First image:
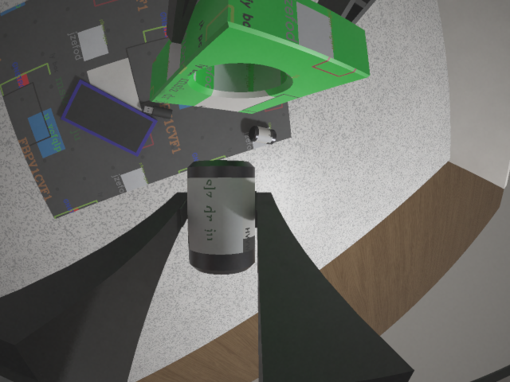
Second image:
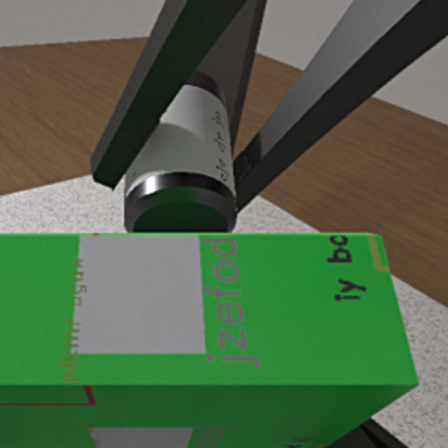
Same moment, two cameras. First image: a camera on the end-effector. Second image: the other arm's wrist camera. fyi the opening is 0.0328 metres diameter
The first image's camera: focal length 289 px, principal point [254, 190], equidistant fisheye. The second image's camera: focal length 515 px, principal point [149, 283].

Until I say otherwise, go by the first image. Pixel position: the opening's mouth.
[240, 83]
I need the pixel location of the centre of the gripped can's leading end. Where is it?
[221, 162]
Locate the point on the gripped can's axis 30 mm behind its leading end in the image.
[221, 246]
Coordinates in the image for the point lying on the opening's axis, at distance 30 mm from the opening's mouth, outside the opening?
[239, 168]
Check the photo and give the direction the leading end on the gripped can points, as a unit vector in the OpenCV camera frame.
[0.00, -1.00, -0.03]
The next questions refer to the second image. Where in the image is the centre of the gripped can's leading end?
[180, 230]
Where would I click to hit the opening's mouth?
[167, 340]
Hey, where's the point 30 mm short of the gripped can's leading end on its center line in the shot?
[176, 125]
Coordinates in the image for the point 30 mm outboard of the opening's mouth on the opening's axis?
[165, 200]
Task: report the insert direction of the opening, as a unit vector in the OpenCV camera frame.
[0.00, 0.88, -0.48]
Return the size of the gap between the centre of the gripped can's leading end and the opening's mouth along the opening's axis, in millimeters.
27.5 mm
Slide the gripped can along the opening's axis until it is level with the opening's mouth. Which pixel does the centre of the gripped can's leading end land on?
[184, 354]
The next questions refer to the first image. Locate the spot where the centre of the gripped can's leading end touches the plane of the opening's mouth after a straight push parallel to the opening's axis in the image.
[222, 87]
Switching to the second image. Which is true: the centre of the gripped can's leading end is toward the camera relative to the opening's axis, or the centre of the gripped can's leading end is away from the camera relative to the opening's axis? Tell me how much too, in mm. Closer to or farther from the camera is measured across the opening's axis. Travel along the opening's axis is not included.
away, 7.3 mm
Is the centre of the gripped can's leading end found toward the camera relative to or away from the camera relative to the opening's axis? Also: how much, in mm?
away, 7.3 mm
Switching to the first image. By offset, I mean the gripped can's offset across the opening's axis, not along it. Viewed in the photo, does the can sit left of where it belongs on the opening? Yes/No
Yes
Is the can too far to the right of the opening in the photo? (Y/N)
N
